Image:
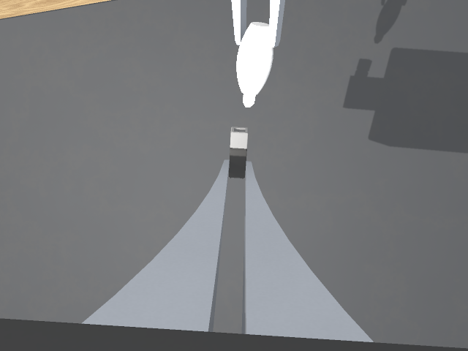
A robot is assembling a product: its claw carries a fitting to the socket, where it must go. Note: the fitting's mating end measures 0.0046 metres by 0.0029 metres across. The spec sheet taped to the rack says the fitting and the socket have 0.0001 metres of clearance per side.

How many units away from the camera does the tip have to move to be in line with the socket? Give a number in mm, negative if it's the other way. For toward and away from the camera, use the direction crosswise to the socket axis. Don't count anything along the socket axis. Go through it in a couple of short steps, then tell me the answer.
Tip at (247, 106), socket at (239, 129)
Gap along the axis ≈ 11.9 mm
Pushed straight in, it lands at (245, 132)
Its miss has a component of 2.1 px nearer to the camera
Scale that way ≈ 1.1 px/mm
Offset = 2.1 / 1.1 = 1.9 mm
=> 1.9
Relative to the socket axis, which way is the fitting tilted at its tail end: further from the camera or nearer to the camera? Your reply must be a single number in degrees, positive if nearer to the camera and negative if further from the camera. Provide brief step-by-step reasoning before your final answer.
Tip at (247, 106)
30 mm back along its center line: (258, 35)
If it were straight, that would be at (253, 30)
The difference has a component of 2.9 px nearer to the camera
At about 0.73 px/mm, that's 2.9 / 0.73 = 4.0 mm
Its tail end leans asin(4.0 / 30) = 8° that way, so its tip points further from the camera
=> 8
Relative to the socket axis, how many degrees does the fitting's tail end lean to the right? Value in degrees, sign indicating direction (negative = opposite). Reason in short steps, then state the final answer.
Tip at (247, 106)
30 mm back along its center line: (258, 35)
If it were straight, that would be at (253, 30)
The difference has a component of 5.8 px to the right
At about 2.76 px/mm, that's 5.8 / 2.76 = 2.1 mm
Its tail end leans asin(2.1 / 30) = 4° that way, so its tip points to the left
=> 4
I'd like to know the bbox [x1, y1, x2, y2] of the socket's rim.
[233, 127, 245, 131]
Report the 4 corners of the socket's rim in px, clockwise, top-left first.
(234, 127), (245, 128), (245, 131), (233, 131)
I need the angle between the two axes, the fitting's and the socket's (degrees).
9
